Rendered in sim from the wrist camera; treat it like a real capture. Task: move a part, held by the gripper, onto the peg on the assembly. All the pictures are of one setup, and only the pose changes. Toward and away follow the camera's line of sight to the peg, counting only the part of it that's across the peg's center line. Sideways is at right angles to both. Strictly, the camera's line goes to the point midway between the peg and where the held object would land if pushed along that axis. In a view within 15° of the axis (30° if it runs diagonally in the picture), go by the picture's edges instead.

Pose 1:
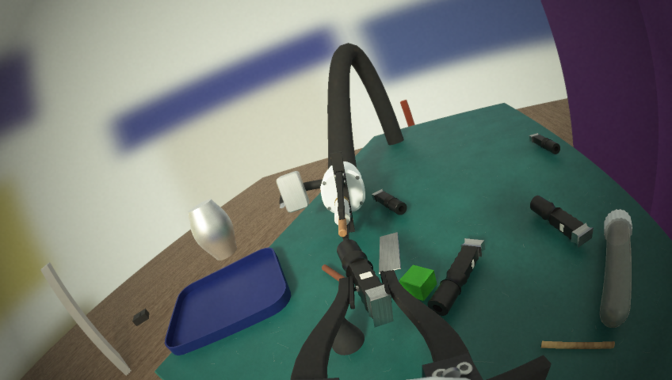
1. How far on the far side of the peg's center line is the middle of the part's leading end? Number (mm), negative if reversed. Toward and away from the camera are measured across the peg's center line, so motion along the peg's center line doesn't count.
+2.8

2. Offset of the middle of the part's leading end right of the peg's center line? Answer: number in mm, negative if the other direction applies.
+3.4

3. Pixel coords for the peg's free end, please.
(342, 233)

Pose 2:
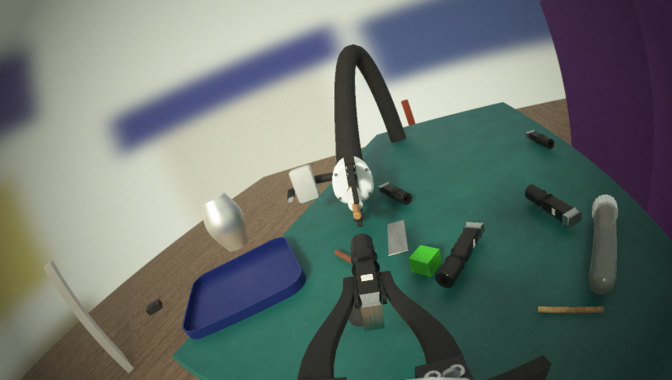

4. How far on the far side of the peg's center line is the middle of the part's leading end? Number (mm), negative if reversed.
0.0

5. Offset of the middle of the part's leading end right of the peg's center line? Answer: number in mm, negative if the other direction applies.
0.0

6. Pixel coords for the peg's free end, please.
(357, 216)

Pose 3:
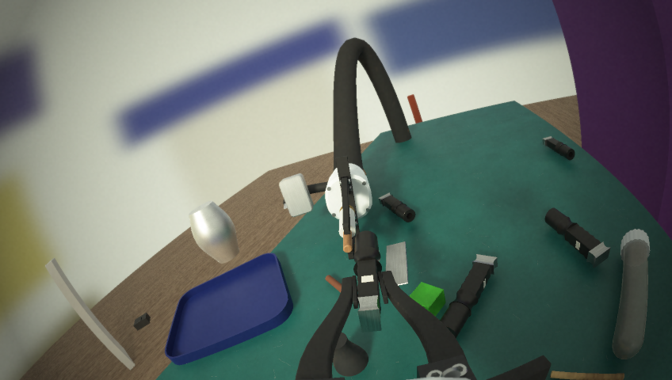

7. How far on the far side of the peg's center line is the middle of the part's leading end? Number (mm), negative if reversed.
-8.1

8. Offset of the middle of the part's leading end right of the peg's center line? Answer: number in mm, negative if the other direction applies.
+14.9

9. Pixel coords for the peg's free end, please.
(347, 249)

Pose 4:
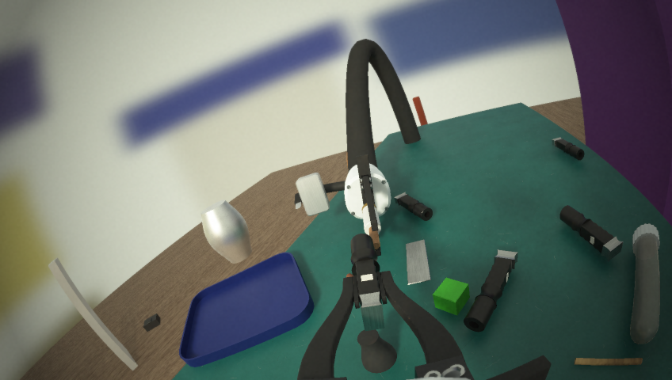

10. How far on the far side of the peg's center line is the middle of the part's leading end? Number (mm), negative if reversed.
-6.0

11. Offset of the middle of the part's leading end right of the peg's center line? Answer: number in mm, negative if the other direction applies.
-10.6

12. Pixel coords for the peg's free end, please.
(375, 246)

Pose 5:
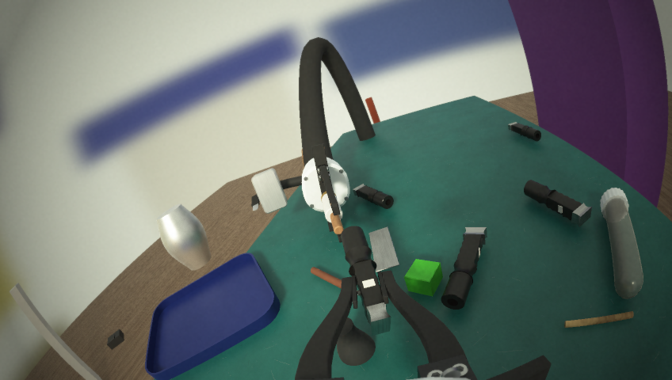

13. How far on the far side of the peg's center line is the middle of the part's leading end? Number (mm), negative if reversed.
+4.8

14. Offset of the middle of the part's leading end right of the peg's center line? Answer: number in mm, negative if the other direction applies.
+8.4

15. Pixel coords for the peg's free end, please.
(339, 230)

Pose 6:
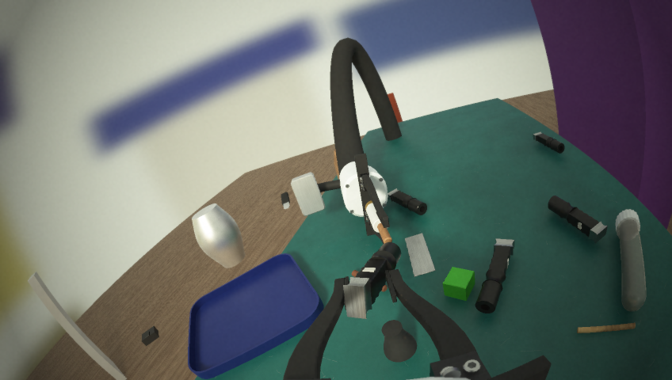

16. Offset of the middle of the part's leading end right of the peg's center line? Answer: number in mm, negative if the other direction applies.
-2.0

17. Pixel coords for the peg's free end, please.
(388, 241)

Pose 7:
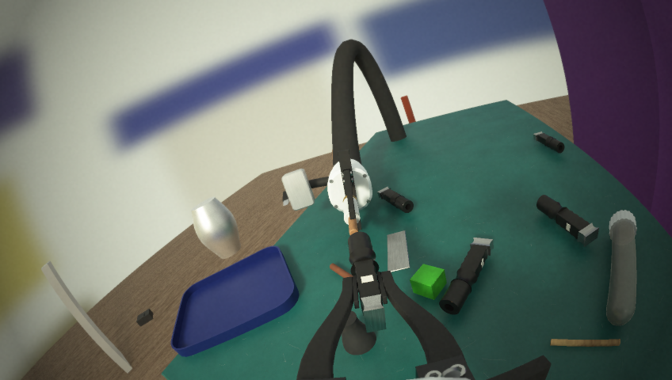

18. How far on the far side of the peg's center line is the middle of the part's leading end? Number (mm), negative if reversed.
-3.5

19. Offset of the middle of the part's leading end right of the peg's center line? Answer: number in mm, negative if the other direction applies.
+3.4

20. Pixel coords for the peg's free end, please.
(353, 233)

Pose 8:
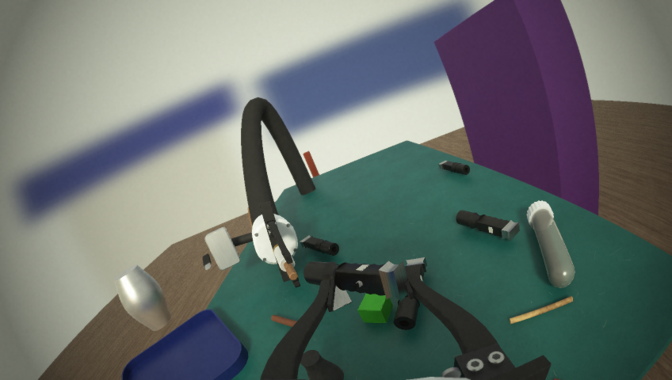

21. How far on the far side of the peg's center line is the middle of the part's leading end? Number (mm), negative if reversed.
-7.7

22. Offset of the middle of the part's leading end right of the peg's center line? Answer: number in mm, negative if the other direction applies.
+14.7

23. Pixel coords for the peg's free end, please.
(293, 276)
